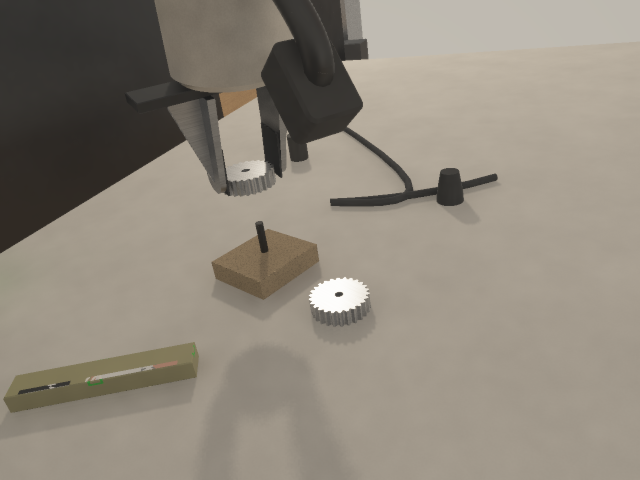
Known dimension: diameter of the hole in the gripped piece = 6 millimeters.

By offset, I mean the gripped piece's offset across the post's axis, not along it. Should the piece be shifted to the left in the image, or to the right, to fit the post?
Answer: It should be shifted to the right.

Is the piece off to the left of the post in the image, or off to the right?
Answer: It's off to the left.
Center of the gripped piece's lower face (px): (248, 185)
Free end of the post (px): (258, 222)
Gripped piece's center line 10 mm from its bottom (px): (245, 171)
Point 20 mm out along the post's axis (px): (253, 196)
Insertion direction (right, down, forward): [0.13, 0.87, 0.47]

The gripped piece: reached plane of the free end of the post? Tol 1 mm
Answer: No
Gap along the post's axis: 0.0286 m
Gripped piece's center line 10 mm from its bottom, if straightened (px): (245, 171)
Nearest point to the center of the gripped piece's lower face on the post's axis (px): (251, 185)
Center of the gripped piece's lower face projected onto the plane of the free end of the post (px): (256, 222)
